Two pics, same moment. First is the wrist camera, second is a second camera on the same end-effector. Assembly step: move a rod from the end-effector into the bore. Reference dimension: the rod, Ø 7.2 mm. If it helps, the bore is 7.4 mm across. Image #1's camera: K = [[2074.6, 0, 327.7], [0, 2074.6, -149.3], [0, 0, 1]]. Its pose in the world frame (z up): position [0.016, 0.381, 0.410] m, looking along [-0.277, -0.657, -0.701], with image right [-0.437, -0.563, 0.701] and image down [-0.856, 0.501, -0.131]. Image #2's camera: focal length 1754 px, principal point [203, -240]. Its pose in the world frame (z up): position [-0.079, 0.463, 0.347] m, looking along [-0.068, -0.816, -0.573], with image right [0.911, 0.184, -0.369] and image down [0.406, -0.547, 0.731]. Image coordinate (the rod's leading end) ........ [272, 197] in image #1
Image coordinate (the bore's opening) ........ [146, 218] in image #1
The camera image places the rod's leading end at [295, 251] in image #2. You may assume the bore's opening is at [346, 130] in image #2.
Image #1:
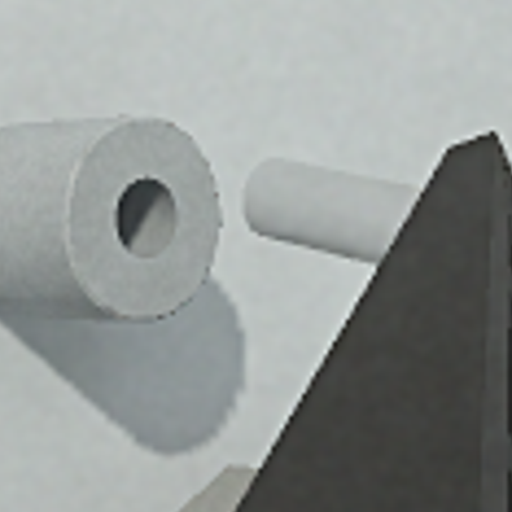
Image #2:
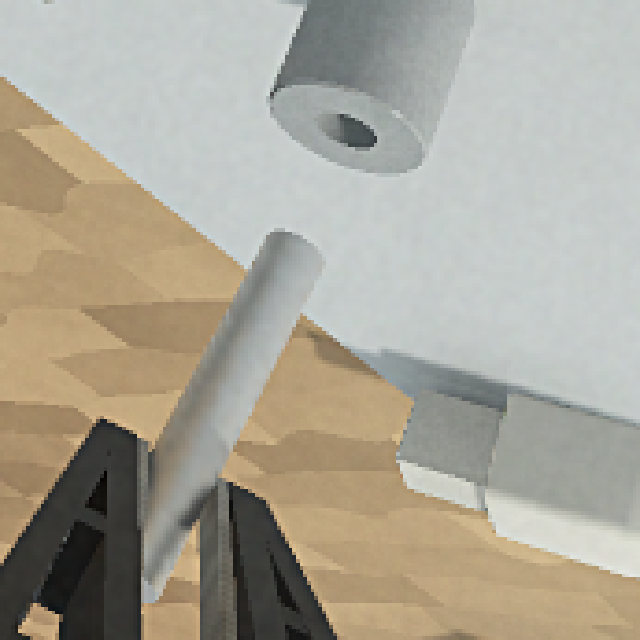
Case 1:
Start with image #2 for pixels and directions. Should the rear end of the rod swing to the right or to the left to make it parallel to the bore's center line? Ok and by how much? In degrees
Right, 5.7°

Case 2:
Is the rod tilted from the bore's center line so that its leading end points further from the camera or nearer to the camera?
Further

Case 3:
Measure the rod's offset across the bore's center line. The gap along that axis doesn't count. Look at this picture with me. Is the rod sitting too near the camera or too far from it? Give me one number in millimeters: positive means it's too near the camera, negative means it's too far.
-3.1 mm

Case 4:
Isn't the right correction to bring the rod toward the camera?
Yes

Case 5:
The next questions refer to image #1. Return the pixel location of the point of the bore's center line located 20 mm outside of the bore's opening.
[294, 216]

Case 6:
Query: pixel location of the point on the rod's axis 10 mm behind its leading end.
[348, 214]

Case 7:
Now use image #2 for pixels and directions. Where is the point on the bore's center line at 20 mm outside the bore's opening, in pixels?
[285, 289]

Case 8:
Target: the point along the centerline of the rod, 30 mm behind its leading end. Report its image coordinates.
[171, 490]

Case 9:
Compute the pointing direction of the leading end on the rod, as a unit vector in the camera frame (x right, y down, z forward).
[0.44, -0.61, 0.66]

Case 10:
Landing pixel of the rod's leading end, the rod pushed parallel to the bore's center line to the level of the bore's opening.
[337, 139]

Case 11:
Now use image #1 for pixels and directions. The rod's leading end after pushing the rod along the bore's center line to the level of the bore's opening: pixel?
[167, 199]
